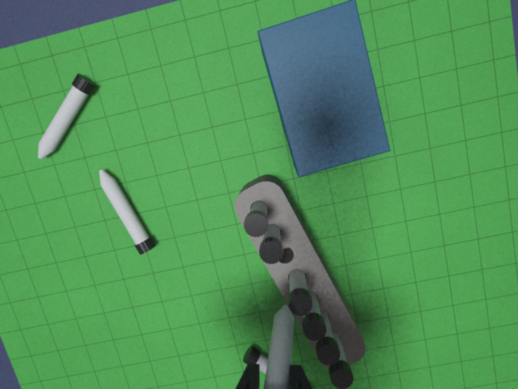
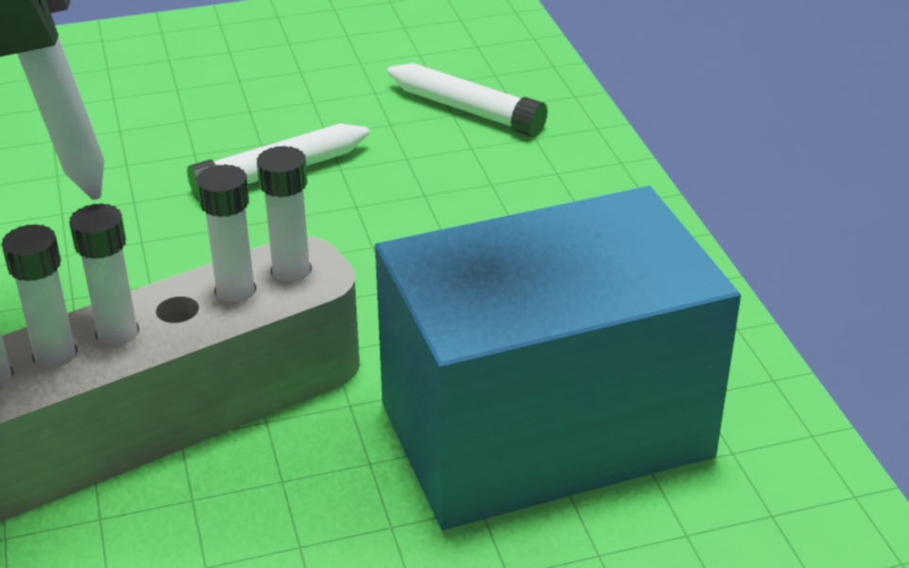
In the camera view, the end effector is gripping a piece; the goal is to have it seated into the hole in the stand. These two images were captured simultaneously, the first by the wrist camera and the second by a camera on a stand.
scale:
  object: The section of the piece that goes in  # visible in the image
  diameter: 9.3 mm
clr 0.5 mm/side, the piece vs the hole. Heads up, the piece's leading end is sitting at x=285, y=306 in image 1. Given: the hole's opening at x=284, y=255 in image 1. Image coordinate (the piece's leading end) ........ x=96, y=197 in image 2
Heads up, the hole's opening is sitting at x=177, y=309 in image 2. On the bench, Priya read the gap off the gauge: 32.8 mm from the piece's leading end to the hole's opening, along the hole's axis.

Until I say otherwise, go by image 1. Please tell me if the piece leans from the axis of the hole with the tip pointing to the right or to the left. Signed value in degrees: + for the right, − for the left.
6
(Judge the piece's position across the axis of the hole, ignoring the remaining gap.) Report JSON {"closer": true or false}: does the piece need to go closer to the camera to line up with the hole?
{"closer": true}
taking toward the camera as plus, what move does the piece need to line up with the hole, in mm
+14.0 mm
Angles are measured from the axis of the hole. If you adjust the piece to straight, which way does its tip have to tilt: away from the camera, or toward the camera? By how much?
Away from the camera, 10 degrees
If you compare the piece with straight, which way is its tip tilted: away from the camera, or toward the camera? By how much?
Toward the camera, 10 degrees
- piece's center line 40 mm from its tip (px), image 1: x=277, y=375
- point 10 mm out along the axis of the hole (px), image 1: x=285, y=261
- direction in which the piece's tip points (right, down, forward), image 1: [0.14, -0.37, 0.92]
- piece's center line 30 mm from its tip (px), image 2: x=50, y=76
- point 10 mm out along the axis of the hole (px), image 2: x=172, y=276
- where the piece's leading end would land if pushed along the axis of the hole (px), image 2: x=118, y=311
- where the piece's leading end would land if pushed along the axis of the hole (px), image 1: x=284, y=278
